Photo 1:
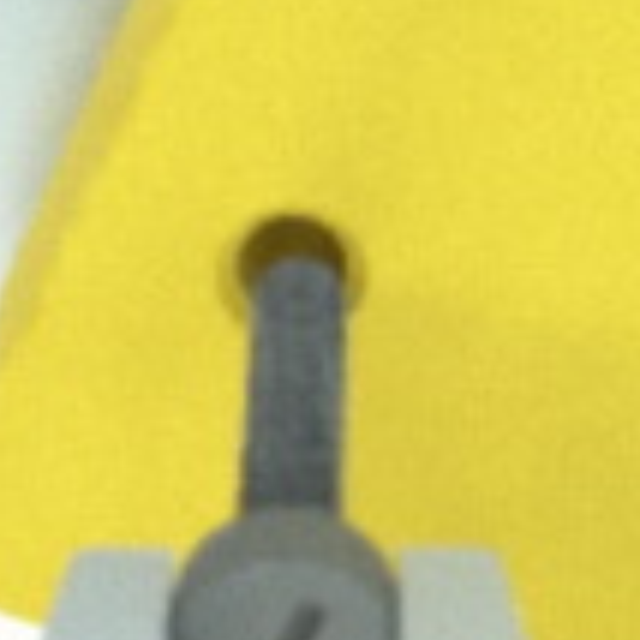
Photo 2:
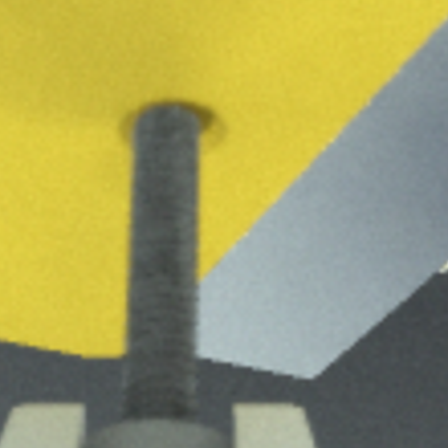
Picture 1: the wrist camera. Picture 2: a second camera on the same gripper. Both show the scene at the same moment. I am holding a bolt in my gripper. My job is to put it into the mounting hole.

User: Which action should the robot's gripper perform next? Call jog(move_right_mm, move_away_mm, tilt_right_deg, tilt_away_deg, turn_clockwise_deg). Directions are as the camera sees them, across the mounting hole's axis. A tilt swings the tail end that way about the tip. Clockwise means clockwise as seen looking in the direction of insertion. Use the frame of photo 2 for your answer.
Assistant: jog(0.6, 1.5, 0, 0, 0)
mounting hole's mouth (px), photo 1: [291, 276]
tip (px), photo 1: [299, 298]
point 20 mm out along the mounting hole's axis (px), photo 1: [281, 468]
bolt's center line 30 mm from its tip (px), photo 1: [285, 618]
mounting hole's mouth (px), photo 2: [173, 131]
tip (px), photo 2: [166, 122]
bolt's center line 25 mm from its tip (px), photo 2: [159, 400]
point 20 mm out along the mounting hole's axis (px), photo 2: [168, 345]
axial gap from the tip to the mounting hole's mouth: 0.1 mm
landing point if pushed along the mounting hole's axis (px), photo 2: [166, 121]
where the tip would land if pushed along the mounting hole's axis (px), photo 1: [299, 297]
